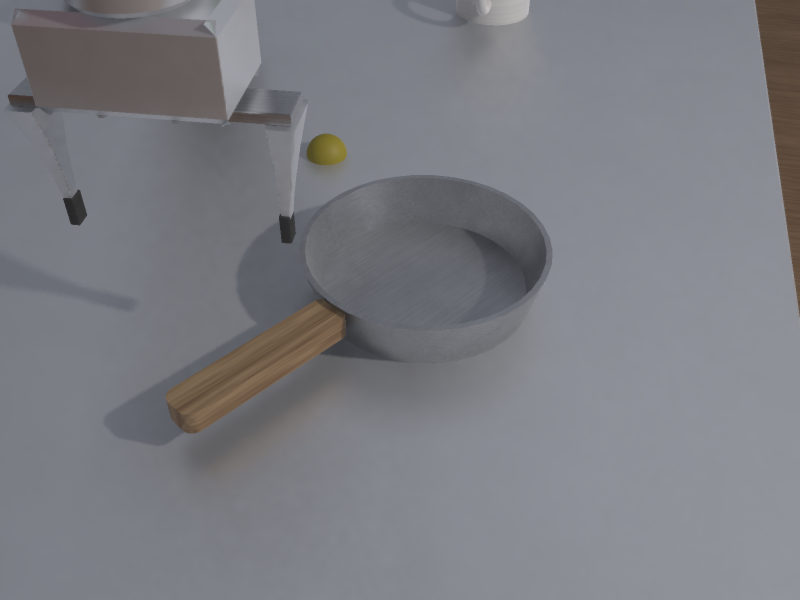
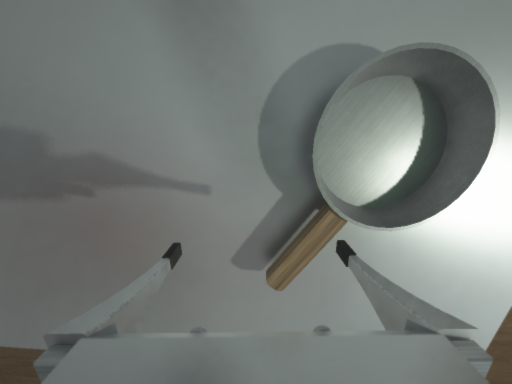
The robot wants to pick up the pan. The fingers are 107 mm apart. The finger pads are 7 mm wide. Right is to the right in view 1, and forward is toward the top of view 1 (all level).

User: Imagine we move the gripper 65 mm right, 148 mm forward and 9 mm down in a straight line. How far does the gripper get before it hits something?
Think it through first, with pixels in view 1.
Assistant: Path of the gripper's tip: (182, 229) to (326, 104)
Height above the table: 77 mm to 69 mm
Nothing is in the way.
Answer: All the way
